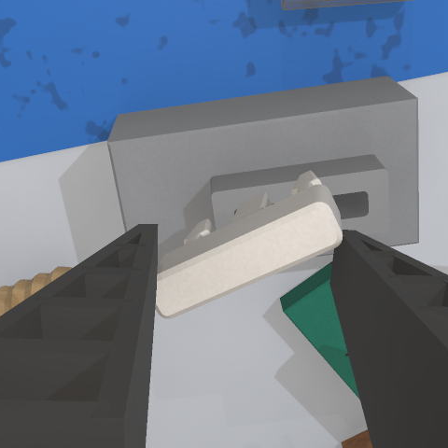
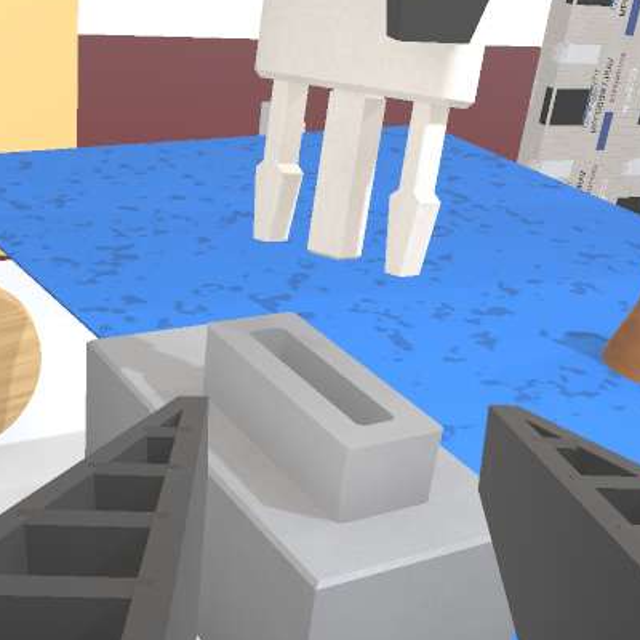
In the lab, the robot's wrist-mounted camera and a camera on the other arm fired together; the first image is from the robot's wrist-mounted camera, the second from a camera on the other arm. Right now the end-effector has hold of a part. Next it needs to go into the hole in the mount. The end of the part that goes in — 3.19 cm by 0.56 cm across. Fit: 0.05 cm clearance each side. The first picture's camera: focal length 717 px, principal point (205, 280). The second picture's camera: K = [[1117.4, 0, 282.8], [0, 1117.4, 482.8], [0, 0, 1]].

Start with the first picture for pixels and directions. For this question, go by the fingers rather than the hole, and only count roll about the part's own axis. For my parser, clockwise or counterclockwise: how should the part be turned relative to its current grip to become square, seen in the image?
clockwise
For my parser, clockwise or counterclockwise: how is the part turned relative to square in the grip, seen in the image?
counterclockwise
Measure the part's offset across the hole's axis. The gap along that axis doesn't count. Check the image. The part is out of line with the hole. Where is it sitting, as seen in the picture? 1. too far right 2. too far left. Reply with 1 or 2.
2
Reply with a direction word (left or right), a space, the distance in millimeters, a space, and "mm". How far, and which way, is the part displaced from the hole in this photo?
left 9.4 mm
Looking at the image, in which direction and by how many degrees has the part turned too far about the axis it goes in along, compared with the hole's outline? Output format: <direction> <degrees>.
counterclockwise 20
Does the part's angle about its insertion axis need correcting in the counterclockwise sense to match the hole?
No.
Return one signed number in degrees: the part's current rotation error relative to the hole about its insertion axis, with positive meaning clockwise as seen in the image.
-20
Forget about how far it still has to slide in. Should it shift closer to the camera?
No
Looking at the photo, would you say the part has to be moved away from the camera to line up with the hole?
Yes
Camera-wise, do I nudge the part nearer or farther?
farther
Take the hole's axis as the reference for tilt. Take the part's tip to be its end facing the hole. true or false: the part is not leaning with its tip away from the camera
false
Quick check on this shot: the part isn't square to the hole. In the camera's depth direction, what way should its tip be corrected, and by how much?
Toward the camera, 9°
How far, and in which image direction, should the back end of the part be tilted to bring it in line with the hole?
7° to the right
